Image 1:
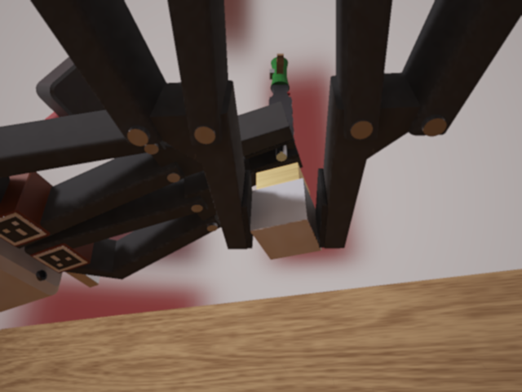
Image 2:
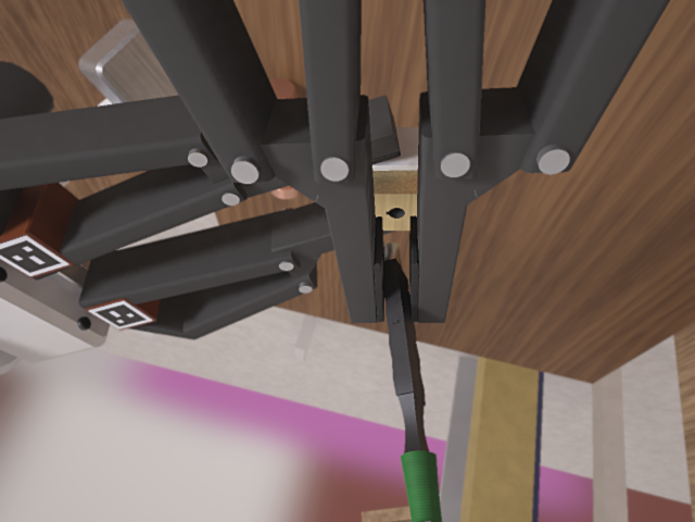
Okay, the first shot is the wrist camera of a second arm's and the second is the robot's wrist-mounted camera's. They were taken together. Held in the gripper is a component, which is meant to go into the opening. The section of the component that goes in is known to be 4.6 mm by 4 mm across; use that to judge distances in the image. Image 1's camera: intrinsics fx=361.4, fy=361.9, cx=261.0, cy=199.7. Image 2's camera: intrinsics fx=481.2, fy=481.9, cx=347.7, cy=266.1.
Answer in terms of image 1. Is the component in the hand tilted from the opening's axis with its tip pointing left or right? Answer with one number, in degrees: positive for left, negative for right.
1
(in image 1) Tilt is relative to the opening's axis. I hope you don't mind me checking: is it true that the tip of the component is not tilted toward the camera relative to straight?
No
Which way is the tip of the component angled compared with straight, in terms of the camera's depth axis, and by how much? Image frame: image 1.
Toward the camera, 6°
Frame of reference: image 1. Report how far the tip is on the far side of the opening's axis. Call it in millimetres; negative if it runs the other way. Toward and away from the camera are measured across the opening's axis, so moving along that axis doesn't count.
-1.3
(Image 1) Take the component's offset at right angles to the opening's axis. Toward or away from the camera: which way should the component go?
Away from the camera
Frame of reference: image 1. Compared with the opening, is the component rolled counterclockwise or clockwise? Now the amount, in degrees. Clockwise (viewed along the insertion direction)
19 degrees counterclockwise
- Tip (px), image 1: (281, 157)
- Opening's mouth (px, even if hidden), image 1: (283, 182)
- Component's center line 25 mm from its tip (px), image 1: (280, 118)
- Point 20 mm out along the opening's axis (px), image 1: (281, 143)
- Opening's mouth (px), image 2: (396, 213)
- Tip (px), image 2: (391, 247)
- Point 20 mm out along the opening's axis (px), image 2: (396, 276)
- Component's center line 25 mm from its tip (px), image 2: (403, 336)
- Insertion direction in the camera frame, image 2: [0.06, -0.82, 0.57]
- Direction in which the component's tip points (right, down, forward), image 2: [-0.05, -0.81, 0.58]
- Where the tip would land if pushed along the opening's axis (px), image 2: (391, 213)
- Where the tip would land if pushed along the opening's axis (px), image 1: (282, 180)
